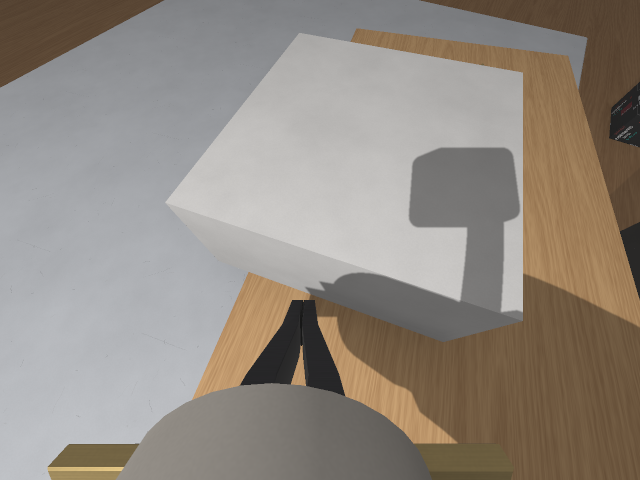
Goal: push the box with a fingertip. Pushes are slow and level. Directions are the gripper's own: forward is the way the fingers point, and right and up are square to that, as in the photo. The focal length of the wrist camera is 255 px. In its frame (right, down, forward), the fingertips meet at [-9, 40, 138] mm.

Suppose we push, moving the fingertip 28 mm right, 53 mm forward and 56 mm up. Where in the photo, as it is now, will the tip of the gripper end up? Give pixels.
[347, 198]

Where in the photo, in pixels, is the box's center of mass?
[363, 171]

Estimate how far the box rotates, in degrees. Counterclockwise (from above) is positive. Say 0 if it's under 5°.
0

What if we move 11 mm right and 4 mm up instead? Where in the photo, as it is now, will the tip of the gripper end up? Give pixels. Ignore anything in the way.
[324, 307]

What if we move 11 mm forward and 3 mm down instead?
[305, 308]
